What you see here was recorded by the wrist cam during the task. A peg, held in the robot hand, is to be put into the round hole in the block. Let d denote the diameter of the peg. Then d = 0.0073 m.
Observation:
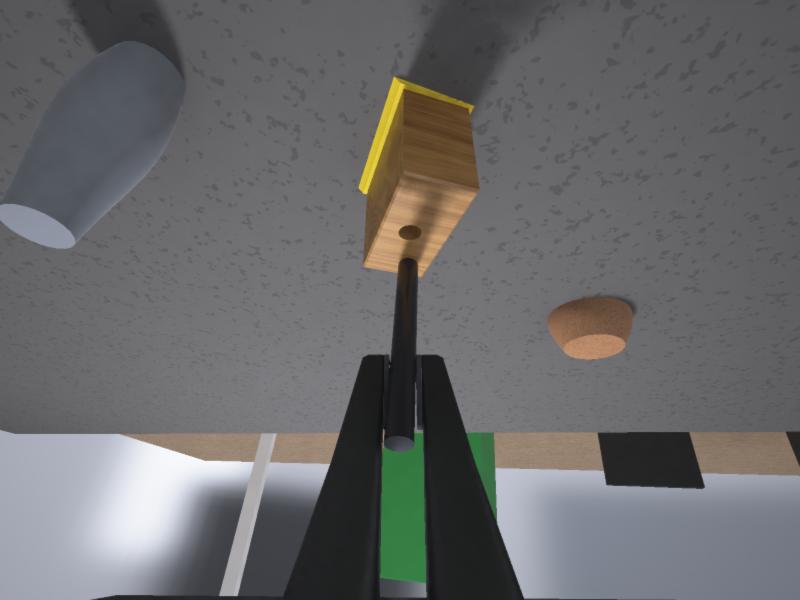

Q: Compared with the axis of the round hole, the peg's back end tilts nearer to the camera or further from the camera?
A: nearer
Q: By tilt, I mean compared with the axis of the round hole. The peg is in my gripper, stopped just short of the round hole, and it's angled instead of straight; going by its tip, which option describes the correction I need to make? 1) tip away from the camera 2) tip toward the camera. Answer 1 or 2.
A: 2
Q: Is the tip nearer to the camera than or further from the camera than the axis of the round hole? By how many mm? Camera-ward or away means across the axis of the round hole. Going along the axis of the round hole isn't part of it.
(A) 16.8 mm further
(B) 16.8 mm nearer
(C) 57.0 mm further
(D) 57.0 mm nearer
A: A
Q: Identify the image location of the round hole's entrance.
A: (410, 232)
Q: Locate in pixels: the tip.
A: (408, 265)
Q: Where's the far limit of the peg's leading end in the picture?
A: (408, 273)
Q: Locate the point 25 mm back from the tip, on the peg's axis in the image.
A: (405, 314)
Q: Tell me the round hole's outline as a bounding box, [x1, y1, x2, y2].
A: [398, 225, 421, 240]
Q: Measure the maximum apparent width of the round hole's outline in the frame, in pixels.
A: 23
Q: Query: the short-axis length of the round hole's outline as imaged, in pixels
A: 15
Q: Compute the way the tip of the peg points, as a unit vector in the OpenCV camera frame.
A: [0.05, -0.66, 0.75]
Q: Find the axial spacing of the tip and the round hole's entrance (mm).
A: 1.2
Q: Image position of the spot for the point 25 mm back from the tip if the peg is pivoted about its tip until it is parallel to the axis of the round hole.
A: (408, 328)
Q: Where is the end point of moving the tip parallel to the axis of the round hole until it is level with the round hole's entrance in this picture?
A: (408, 262)
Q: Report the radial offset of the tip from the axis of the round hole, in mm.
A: 16.8
